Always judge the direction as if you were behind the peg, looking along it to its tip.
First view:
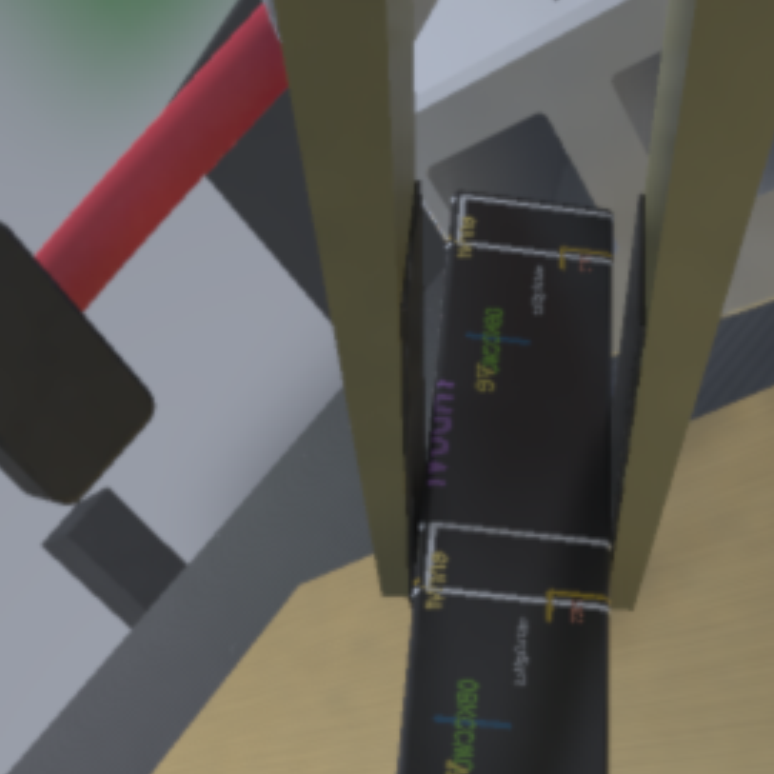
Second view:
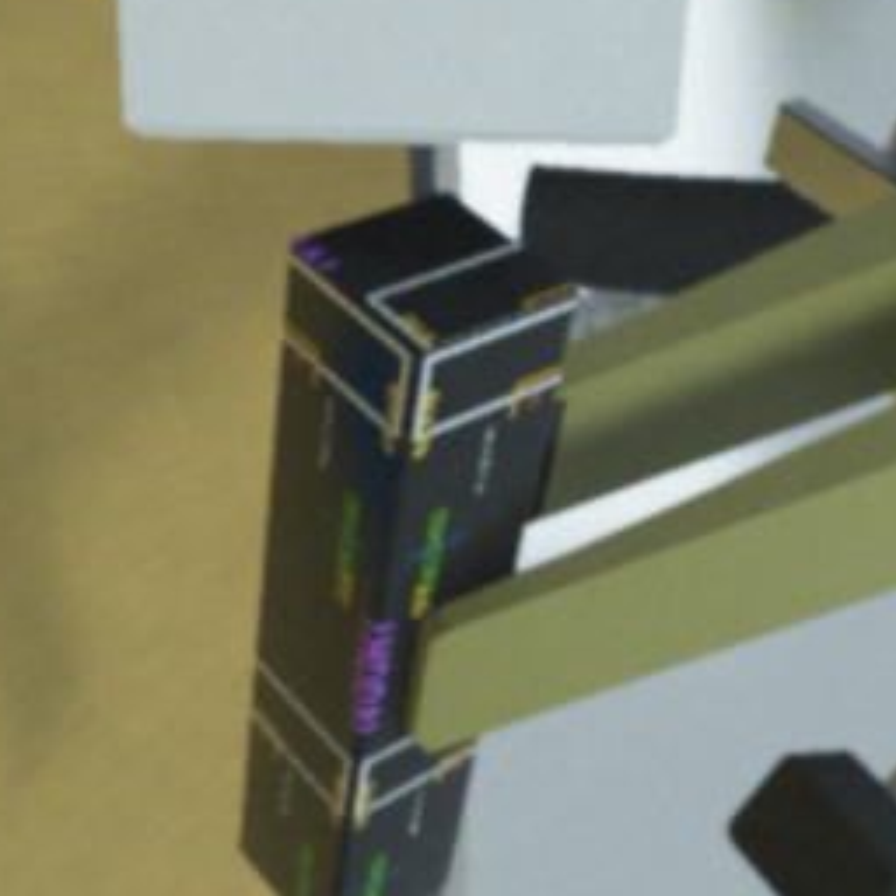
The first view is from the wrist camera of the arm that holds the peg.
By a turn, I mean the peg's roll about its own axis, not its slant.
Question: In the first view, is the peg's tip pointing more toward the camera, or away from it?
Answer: Away

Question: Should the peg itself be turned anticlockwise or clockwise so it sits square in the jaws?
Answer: Anticlockwise
